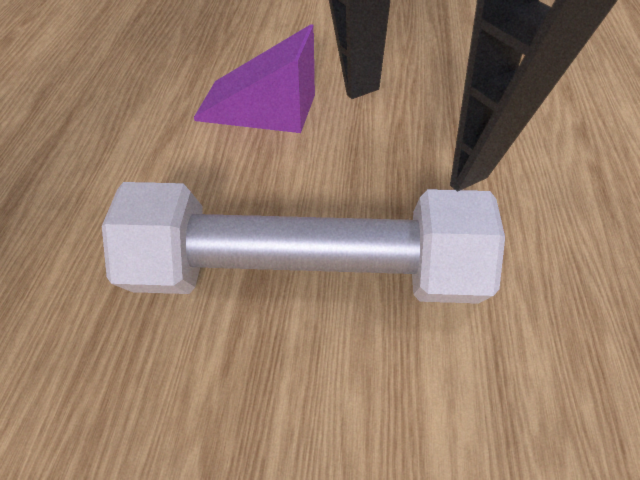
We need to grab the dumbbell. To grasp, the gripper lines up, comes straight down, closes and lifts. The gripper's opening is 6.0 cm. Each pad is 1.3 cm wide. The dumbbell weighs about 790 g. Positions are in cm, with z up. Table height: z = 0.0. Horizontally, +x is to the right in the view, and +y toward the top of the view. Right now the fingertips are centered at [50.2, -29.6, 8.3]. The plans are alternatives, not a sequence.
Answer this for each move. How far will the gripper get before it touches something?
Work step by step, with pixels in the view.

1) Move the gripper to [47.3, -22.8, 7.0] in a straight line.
Path of the gripper's tip: [411, 133] to [331, 67]
Height above the table: 8.3 cm to 7.0 cm
Nothing is in the way.
Answer: All the way

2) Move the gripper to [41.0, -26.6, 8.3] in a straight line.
Path of the gripper's tip: [411, 133] to [177, 90]
Height above the table: 8.3 cm to 8.3 cm
Nothing is in the way.
Answer: All the way

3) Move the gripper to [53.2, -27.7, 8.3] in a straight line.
Path of the gripper's tip: [411, 133] to [483, 103]
Height above the table: 8.3 cm to 8.3 cm
Nothing is in the way.
Answer: All the way
